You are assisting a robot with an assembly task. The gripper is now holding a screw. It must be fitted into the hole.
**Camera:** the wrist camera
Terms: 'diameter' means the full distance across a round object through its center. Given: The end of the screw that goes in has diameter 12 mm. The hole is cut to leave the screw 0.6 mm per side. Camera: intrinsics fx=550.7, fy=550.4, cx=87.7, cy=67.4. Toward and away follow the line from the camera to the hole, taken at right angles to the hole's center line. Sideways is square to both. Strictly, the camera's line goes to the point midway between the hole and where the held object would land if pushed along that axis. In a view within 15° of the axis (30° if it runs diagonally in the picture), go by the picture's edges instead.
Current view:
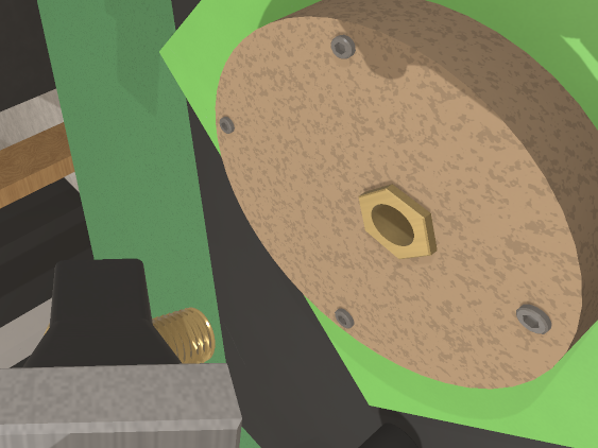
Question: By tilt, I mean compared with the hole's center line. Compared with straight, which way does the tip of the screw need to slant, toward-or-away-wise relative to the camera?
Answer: Toward the camera

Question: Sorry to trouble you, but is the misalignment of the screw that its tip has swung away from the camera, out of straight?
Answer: Yes

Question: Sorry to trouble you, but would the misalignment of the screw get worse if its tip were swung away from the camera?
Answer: Yes

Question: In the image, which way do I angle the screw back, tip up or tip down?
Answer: Tip up

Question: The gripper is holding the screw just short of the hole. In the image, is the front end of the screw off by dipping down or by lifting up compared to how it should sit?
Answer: down

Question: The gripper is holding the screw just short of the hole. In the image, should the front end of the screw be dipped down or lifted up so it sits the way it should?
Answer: up

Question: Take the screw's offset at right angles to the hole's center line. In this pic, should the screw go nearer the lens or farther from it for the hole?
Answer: Farther

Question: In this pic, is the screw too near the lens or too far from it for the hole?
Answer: Too near

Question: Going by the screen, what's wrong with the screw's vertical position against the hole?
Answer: It's high

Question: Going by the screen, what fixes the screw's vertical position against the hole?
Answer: Bring it lower
